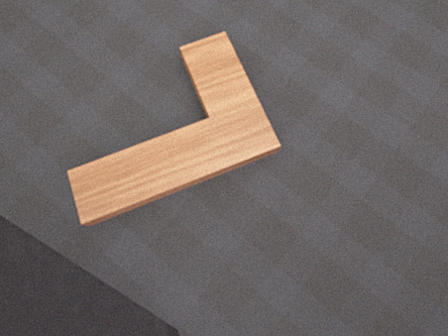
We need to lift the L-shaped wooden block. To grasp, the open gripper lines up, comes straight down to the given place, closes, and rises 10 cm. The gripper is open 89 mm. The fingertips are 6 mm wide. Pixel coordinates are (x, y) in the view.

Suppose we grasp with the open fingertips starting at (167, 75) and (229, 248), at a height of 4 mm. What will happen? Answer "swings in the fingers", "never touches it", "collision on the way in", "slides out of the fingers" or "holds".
holds
